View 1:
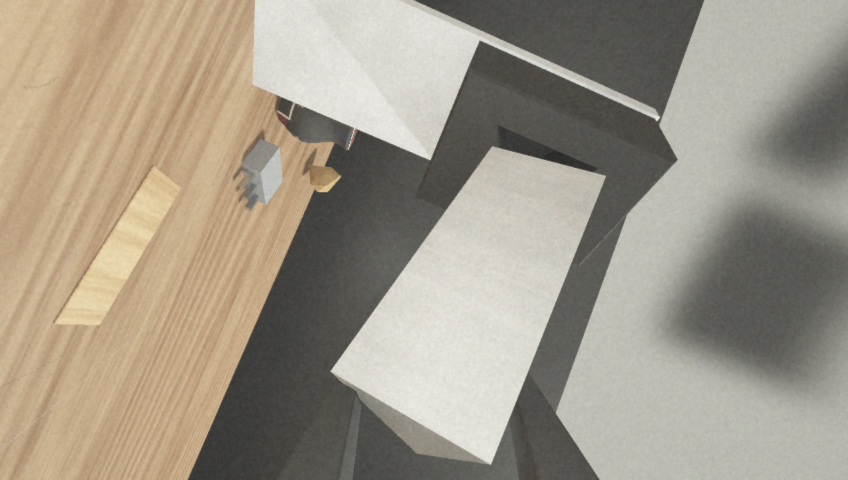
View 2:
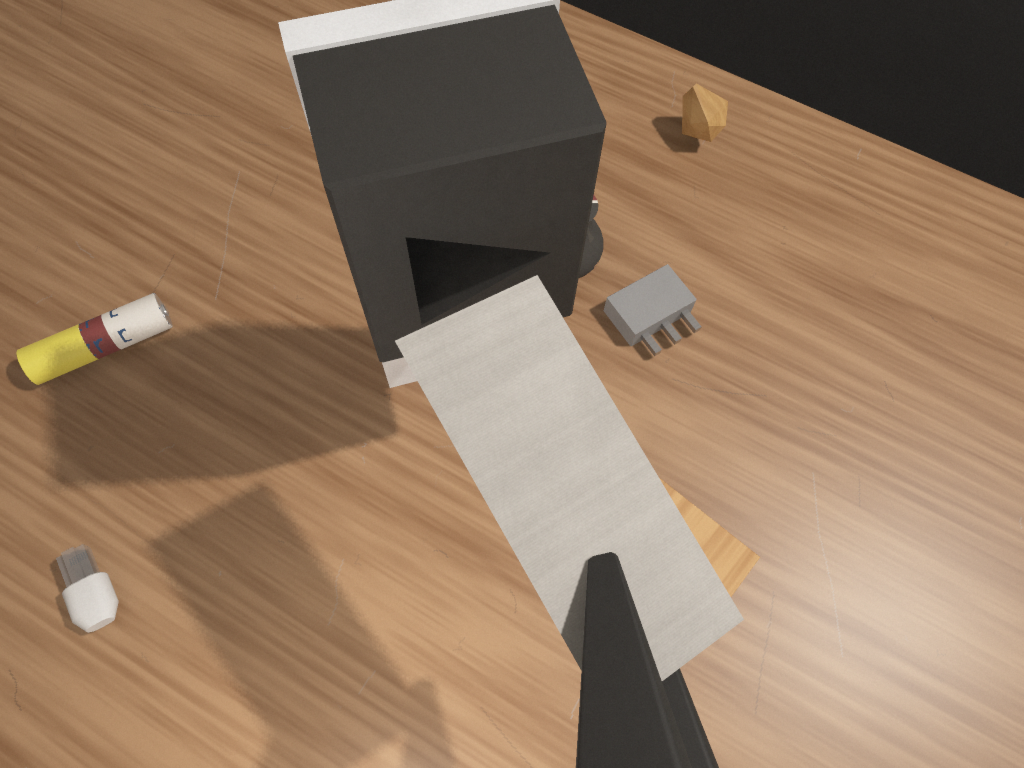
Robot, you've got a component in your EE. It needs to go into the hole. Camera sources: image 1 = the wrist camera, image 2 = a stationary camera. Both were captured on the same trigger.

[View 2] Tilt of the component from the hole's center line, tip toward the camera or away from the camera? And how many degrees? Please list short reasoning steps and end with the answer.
If it were straight, the component would be seen about 62° from end-on
It's seen about 77° from end-on
Its tail end leans 77 - 62 = 15° away from the camera, so its tip points toward the camera
=> 15° toward

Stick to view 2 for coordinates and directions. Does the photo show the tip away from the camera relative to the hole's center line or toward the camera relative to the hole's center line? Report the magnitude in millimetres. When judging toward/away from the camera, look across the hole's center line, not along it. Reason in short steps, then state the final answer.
View 2: tip at x=459, y=324, hole at x=460, y=274
View 1: tip at x=540, y=185, hole at x=531, y=172
Let g be the gap along the axis, d the offset away from view 2's camera, and s the offset to the right in view 2
s ≈ -4.4 mm
In view 2 it looks 12.7 mm out along the axis: 0.85 g + 0.52 d + 0.01 s = 12.7
In view 1 it looks 3.6 mm across the axis (right is positive): -0.93 d - 0.37 s = 3.6
Solving: g = 16.3 mm, d = -2.1 mm
=> 2.1 mm toward

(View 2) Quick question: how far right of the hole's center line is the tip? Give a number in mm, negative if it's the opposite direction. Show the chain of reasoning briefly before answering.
Tip at x=459, y=324, hole at x=460, y=274
Gap along the axis ≈ 16.3 mm
Pushed straight in, it lands at x=444, y=274
Its miss has a component of 15.5 px left
Scale that way ≈ 3.55 px/mm
Offset = 15.5 / 3.55 = 4.4 mm
=> -4.4

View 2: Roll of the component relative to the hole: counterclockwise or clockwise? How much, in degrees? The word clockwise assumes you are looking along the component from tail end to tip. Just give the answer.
20° counterclockwise

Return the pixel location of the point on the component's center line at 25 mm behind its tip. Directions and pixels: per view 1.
x=518, y=227

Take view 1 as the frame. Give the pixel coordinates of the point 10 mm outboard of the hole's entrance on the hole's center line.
x=531, y=184

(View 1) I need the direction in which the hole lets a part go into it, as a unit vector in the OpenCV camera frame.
[0.21, -0.64, 0.74]

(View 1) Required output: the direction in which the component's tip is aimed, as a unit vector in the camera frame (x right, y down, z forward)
[0.49, -0.68, 0.55]

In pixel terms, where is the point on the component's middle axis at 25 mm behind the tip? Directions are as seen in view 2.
x=505, y=403

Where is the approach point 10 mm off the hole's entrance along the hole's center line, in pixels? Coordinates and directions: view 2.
x=469, y=303

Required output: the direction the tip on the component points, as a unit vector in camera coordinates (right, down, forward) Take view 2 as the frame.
[-0.50, -0.86, 0.13]

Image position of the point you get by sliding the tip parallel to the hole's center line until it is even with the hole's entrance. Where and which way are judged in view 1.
x=540, y=165

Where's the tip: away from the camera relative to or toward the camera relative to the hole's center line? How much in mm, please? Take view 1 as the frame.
3.2 mm toward

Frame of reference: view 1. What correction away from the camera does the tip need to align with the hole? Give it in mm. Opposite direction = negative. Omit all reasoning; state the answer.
3.2
